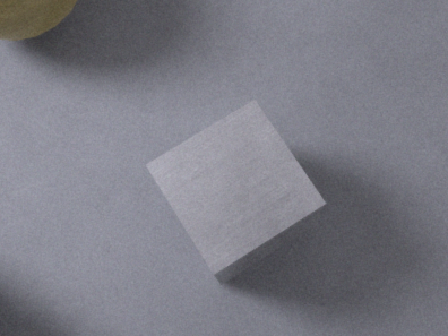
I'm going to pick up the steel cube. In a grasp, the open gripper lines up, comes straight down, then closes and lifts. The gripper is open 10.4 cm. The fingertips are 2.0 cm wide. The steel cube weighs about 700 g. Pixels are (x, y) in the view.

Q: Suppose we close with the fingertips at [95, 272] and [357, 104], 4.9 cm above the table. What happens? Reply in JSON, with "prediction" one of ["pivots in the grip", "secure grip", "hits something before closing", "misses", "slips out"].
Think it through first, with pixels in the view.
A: Way in: clear.
Between the pads: nothing. They close 0.4 cm short of it.
Answer: {"prediction": "misses"}
